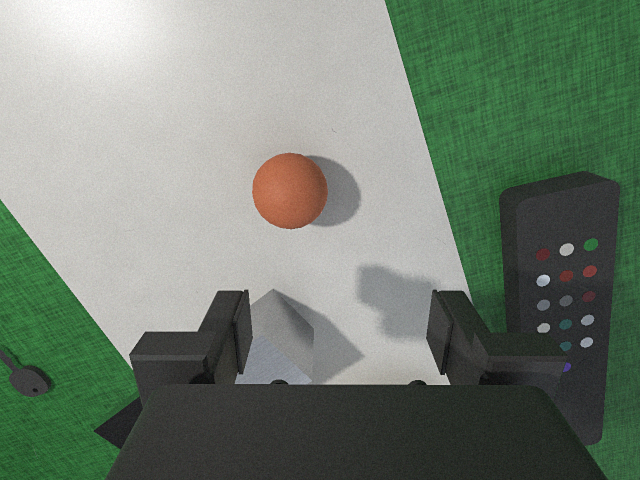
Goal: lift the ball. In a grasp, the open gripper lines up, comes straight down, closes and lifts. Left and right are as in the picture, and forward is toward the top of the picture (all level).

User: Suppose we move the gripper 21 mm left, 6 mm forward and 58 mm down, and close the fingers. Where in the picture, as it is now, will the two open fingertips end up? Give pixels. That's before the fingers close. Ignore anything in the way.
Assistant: [229, 238] and [359, 238]

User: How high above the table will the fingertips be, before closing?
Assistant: 21 mm

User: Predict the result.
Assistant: A finger catches its edge, and pushes it aside.

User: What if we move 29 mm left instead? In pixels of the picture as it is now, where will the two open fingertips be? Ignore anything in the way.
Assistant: [175, 313] and [352, 313]

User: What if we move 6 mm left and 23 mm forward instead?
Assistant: [229, 258] and [419, 258]

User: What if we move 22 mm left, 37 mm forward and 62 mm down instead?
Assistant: [223, 177] and [360, 177]

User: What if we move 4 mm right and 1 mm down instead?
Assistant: [261, 312] and [438, 312]
